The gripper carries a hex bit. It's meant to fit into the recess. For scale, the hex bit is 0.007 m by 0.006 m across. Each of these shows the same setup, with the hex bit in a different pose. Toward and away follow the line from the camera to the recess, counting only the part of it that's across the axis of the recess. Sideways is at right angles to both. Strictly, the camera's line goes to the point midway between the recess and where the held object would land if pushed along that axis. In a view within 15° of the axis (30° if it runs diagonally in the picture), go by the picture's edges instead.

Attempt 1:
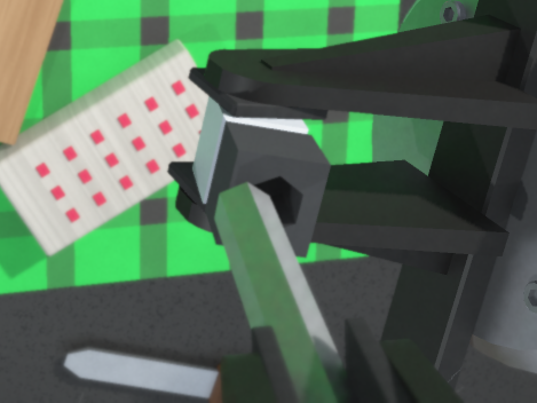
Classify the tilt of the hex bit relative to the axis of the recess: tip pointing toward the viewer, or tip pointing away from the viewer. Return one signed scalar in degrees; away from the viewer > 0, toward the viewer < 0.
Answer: -8
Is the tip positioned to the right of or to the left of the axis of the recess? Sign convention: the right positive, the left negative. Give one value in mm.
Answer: -4
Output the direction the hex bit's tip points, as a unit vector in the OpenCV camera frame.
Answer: [-0.12, -0.37, 0.92]

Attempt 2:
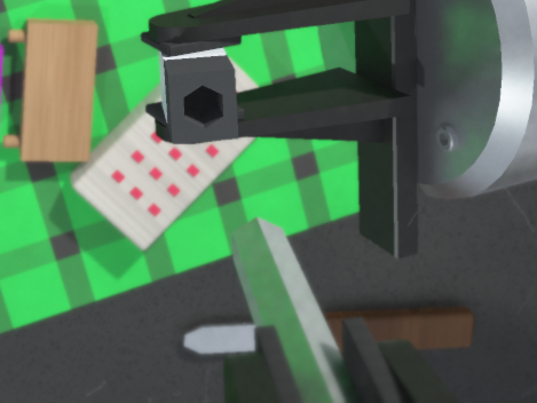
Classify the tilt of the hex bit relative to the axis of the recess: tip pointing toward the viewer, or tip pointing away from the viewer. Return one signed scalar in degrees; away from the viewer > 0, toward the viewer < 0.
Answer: 0
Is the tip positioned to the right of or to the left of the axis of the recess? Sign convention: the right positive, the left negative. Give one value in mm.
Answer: 0
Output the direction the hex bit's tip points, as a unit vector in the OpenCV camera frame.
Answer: [-0.06, -0.19, 0.98]

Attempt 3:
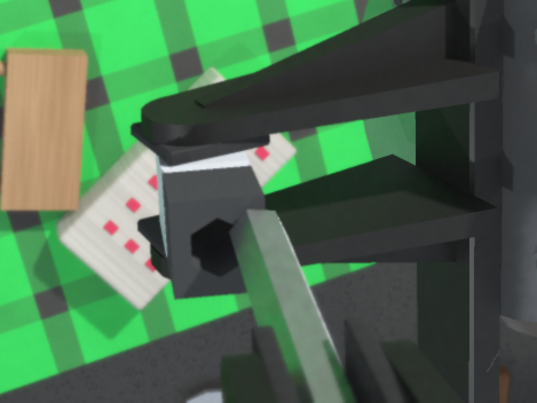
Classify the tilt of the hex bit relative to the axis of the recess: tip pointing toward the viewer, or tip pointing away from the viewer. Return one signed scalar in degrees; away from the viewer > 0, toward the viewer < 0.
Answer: -3
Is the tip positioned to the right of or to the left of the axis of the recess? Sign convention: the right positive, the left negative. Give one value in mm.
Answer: +5
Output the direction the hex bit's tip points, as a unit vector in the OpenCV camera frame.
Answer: [-0.06, -0.24, 0.97]

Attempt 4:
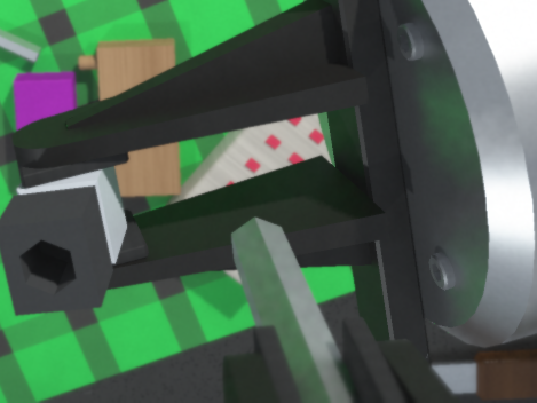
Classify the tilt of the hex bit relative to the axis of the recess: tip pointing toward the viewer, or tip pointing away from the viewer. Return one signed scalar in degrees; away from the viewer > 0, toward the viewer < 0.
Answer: +5
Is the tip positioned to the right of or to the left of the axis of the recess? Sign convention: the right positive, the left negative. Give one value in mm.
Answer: +24
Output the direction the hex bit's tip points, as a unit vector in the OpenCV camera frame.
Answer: [-0.06, -0.19, 0.98]

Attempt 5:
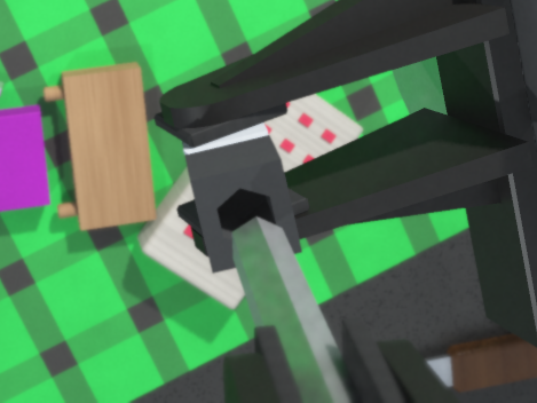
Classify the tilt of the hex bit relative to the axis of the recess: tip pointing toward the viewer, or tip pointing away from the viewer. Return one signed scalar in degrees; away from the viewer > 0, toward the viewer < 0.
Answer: -2
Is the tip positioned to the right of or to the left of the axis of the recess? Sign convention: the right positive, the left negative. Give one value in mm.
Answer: 0
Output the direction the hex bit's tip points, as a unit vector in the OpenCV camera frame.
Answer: [-0.06, -0.19, 0.98]

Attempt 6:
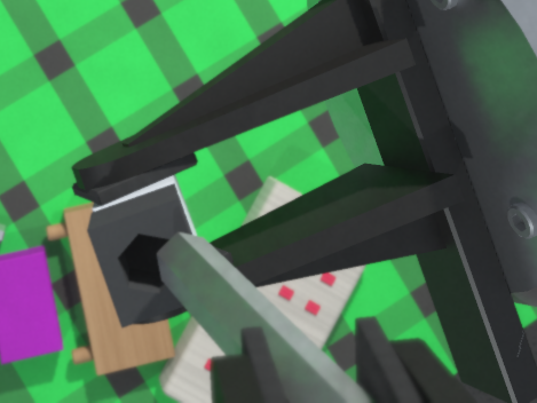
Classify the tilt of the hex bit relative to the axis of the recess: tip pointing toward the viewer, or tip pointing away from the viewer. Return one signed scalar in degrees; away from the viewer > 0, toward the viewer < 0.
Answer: -10
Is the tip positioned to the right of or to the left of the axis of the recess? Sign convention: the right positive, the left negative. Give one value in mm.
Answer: +4
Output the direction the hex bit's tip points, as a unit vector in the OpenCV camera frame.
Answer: [-0.33, -0.15, 0.93]

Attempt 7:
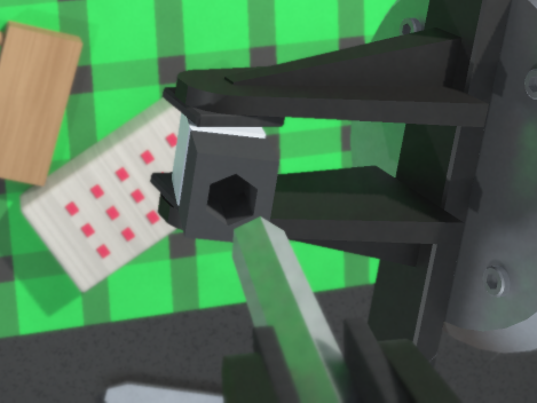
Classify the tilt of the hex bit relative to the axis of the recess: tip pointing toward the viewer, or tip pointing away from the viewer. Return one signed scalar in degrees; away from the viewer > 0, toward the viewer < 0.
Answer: 0
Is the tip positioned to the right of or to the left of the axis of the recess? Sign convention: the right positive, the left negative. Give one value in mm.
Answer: +1
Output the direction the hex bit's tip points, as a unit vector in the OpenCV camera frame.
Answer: [-0.06, -0.19, 0.98]

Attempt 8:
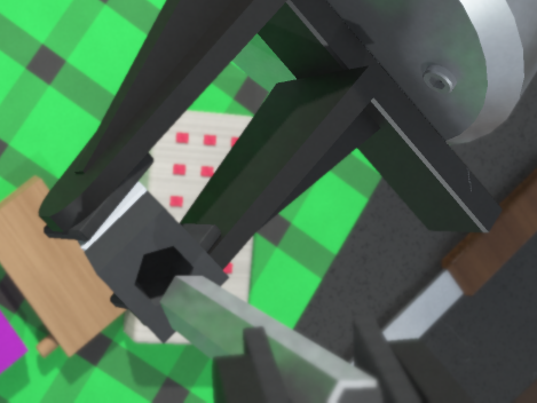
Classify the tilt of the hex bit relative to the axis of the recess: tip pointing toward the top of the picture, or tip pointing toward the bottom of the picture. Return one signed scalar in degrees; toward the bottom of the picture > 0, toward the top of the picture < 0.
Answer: +5
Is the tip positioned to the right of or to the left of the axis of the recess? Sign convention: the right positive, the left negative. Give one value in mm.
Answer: +2
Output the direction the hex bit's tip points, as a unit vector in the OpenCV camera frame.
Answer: [-0.31, 0.05, 0.95]
